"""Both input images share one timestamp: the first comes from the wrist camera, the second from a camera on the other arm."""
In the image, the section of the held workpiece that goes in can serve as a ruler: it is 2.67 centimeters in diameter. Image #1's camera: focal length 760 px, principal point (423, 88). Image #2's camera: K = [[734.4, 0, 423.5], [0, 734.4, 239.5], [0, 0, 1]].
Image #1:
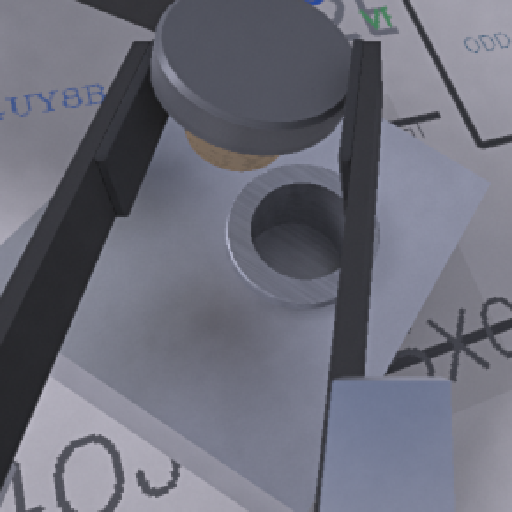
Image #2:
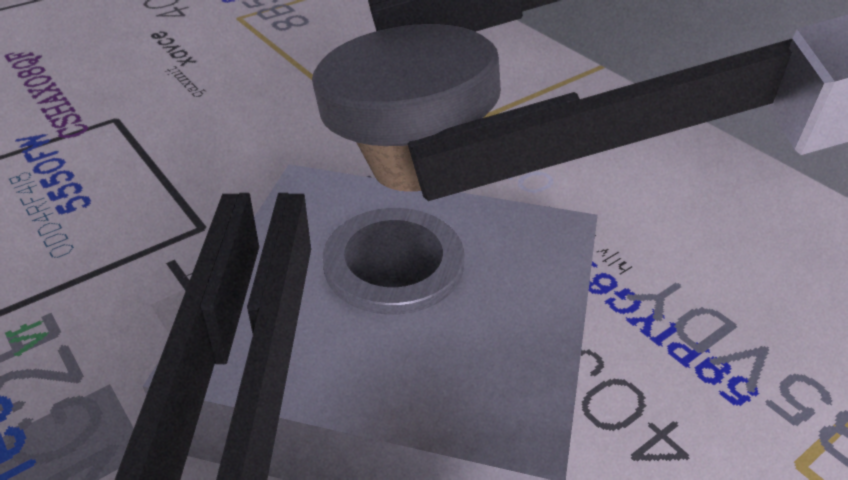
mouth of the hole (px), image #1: (304, 229)
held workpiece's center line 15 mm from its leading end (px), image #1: (251, 82)
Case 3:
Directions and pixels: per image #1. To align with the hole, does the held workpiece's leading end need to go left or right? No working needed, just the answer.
right
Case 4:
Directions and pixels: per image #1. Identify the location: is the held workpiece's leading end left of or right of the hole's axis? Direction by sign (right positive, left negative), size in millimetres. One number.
-19.7
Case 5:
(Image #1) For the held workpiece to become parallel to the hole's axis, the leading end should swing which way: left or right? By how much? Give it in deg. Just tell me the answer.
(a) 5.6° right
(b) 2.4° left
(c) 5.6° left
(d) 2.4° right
a
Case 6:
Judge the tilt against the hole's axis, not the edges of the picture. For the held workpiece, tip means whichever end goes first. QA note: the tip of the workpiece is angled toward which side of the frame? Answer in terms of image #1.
Left
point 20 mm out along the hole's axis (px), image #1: (316, 190)
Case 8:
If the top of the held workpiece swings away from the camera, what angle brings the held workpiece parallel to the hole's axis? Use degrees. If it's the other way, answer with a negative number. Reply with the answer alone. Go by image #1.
-6.8
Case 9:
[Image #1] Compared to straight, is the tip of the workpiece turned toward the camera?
Yes
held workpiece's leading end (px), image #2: (419, 165)
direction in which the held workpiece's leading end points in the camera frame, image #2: [0.12, 0.79, 0.61]
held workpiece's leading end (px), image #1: (236, 131)
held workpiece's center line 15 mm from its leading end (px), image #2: (410, 103)
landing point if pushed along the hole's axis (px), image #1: (224, 228)
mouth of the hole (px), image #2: (393, 252)
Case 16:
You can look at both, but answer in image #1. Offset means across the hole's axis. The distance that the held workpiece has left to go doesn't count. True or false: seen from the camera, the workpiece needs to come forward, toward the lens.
False
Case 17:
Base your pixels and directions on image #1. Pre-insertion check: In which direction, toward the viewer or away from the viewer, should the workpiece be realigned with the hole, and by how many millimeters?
Away from the viewer, 3.7 mm
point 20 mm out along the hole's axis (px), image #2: (392, 195)
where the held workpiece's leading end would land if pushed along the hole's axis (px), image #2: (418, 301)
